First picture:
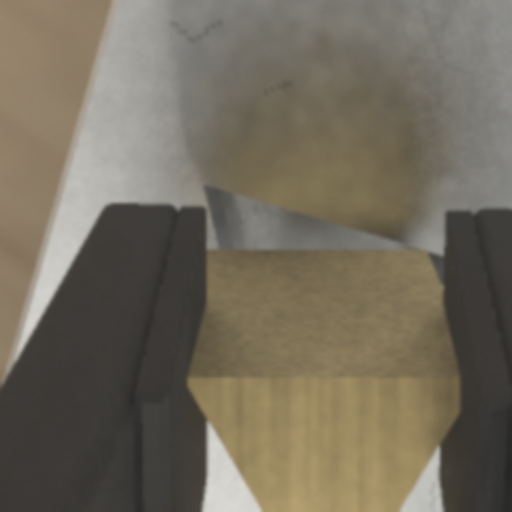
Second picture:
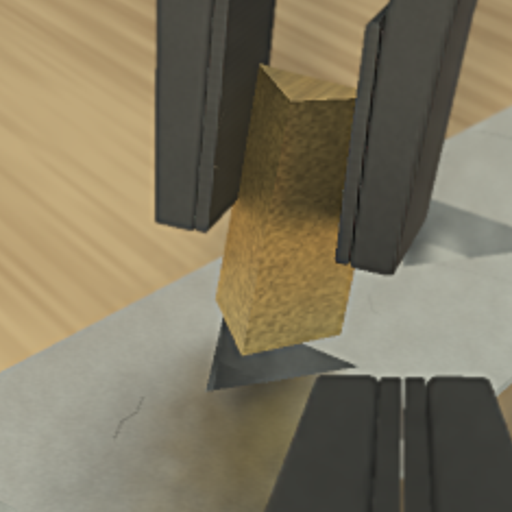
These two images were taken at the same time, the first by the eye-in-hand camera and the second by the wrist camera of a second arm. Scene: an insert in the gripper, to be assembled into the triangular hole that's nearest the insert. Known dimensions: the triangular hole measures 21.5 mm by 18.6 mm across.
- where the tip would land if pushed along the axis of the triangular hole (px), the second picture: (263, 355)
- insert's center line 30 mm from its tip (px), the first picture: (329, 448)
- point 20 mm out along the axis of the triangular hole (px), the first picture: (308, 406)

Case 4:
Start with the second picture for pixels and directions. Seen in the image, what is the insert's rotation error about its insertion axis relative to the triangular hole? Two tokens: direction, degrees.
anticlockwise 17

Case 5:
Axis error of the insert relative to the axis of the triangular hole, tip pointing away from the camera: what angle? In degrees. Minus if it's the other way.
-6

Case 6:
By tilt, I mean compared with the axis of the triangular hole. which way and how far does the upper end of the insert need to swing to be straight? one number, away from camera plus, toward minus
-6°
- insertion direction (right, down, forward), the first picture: [0.05, -0.22, 0.97]
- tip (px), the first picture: (311, 314)
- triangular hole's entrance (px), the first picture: (312, 295)
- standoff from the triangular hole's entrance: 4 mm

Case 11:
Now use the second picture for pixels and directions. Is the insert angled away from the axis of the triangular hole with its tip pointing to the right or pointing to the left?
left
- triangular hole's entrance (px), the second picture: (263, 355)
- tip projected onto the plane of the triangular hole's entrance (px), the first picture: (311, 295)
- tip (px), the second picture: (266, 329)
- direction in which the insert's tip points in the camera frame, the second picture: [-0.19, 0.94, 0.29]

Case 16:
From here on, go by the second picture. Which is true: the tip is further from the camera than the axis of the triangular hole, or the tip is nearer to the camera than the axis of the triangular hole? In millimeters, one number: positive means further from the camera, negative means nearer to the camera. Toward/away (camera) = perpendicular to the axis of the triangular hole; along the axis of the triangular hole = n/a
0

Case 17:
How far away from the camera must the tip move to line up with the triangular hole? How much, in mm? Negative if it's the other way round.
0
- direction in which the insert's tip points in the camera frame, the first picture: [0.00, -0.10, 1.00]
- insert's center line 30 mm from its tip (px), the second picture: (310, 103)
